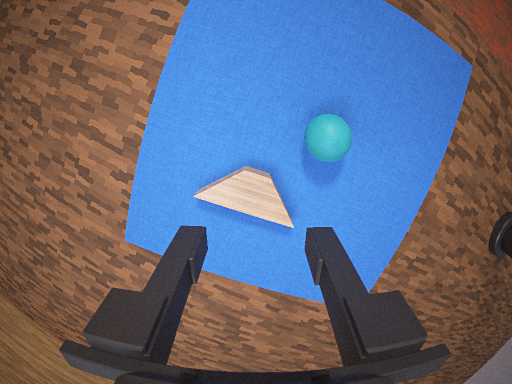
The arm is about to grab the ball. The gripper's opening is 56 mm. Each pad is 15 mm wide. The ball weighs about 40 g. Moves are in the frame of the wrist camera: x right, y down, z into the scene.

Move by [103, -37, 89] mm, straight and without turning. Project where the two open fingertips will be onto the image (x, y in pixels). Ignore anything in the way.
[336, 180] and [387, 181]

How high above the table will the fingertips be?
61 mm

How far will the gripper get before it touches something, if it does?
All the way
